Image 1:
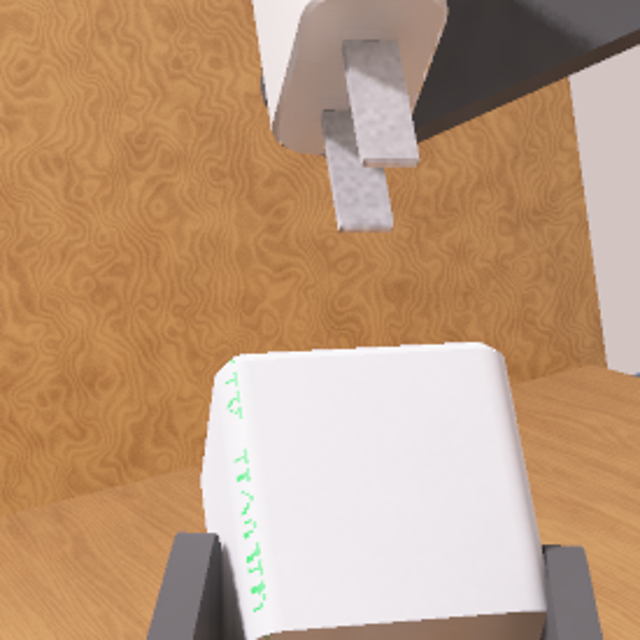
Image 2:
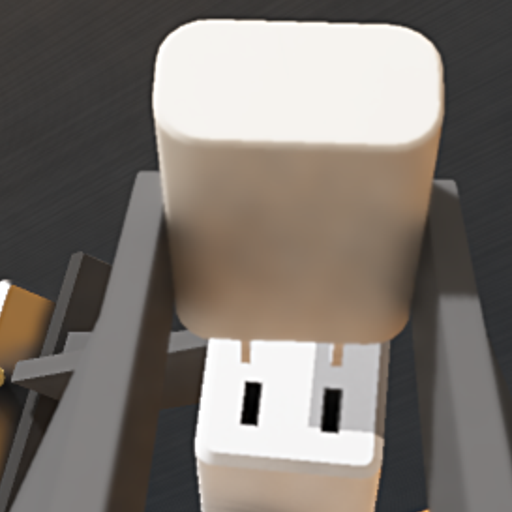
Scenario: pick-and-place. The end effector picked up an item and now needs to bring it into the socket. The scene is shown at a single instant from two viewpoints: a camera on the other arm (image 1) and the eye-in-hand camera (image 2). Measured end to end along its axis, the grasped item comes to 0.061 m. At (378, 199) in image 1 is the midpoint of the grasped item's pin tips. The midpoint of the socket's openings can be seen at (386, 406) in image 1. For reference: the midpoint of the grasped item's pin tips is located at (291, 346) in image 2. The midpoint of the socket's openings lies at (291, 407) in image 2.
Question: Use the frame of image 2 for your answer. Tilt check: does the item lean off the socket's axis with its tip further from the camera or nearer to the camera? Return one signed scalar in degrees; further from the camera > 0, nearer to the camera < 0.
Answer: 0.0
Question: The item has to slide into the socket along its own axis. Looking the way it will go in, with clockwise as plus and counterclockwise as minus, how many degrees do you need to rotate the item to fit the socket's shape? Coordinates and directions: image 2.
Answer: +4.0°
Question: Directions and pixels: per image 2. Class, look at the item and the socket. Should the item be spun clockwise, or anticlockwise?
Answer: clockwise
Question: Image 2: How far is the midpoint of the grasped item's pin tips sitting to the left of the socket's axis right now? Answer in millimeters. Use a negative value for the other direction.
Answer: 0.3
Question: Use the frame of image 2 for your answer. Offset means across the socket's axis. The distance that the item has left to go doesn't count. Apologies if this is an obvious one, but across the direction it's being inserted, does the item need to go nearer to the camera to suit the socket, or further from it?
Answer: further
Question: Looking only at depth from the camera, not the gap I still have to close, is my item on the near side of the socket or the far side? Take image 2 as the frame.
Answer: It's on the near side.
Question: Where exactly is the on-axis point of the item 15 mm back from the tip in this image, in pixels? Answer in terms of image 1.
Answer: (359, 90)
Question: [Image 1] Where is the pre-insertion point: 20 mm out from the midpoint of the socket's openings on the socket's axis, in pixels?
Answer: (360, 248)
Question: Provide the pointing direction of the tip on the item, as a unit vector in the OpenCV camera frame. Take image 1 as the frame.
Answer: [0.14, 0.91, -0.38]
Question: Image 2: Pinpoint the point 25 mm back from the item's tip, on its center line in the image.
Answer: (294, 256)
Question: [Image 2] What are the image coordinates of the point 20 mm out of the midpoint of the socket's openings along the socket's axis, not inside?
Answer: (293, 348)
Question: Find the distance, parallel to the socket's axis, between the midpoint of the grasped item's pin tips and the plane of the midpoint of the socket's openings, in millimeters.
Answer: 26.4 mm
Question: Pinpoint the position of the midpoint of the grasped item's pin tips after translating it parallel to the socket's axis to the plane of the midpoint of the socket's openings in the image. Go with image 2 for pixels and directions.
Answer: (289, 424)
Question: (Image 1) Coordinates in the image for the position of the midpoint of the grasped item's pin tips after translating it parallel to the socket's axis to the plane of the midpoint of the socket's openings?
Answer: (413, 404)
